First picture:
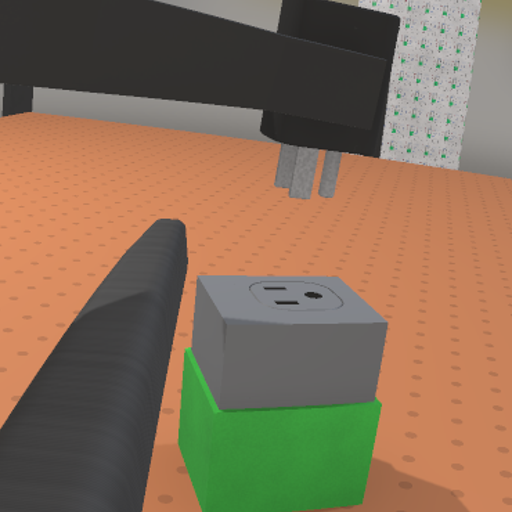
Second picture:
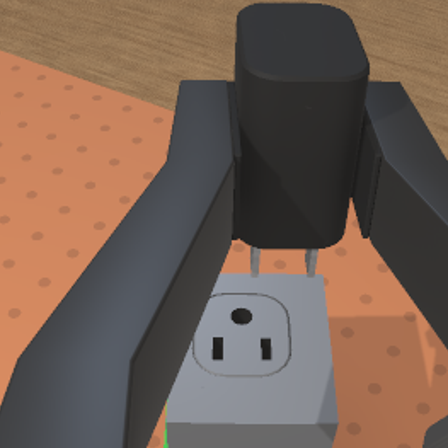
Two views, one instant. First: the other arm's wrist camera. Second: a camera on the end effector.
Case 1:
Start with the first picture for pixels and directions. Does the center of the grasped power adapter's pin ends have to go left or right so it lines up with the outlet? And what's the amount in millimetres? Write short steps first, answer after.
Tip at (307, 194), outlet at (296, 295)
Gap along the axis ≈ 34.5 mm
Pushed straight in, it lands at (293, 303)
Its miss has a component of 1.0 px left
Scale that way ≈ 3.2 px/mm
Offset = 1.0 / 3.2 = 0.3 mm
Answer: 0.3 mm right

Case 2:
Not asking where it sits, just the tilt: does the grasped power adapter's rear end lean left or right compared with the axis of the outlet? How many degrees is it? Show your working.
Tip at (307, 194)
50 mm back along its center line: (338, 27)
If it were straight, that would be at (327, 25)
The difference has a component of 11.1 px right
At about 3.49 px/mm, that's 11.1 / 3.49 = 3.2 mm
Its rear end leans asin(3.2 / 50) = 4° that way, so its tip points left
Answer: 4 degrees right

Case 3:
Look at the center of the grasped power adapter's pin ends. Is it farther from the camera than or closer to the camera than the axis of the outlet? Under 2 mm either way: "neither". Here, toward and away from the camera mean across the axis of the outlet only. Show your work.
The first picture: tip at (307, 194), outlet at (296, 295)
The second picture: tip at (279, 253), outlet at (241, 333)
Let g be the gap along the axis, d the offset away from the first picture's camera, and s the offset to the right in the first picture
s ≈ -0.3 mm
In the first picture it looks 29.9 mm out along the axis: 0.94 g + 0.33 d = 29.9
In the second picture it looks 7.6 mm across the axis (right is positive): -0.96 d + 0.29 s = 7.6
Solving: g = 34.6 mm, d = -8.0 mm
Answer: closer

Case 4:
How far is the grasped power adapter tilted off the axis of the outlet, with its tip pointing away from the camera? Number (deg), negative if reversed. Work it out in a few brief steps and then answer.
If it were straight, the grasped power adapter would be seen about 78° from end-on
It's seen about 79° from end-on
Its rear end leans 79 - 78 = 1° farther from the camera, so its tip points closer to the camera
Answer: -1

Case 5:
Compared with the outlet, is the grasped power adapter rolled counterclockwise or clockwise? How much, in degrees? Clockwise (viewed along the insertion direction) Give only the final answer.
2 degrees counterclockwise

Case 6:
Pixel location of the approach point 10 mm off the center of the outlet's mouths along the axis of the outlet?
(299, 265)

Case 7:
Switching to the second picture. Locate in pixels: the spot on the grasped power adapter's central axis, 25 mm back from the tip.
(288, 167)

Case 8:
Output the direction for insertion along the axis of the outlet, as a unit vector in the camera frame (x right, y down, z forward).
[0.00, 0.79, 0.61]

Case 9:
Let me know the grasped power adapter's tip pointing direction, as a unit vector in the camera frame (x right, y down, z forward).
[-0.01, 0.83, 0.56]

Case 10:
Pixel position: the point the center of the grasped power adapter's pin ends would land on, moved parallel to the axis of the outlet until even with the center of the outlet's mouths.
(269, 343)
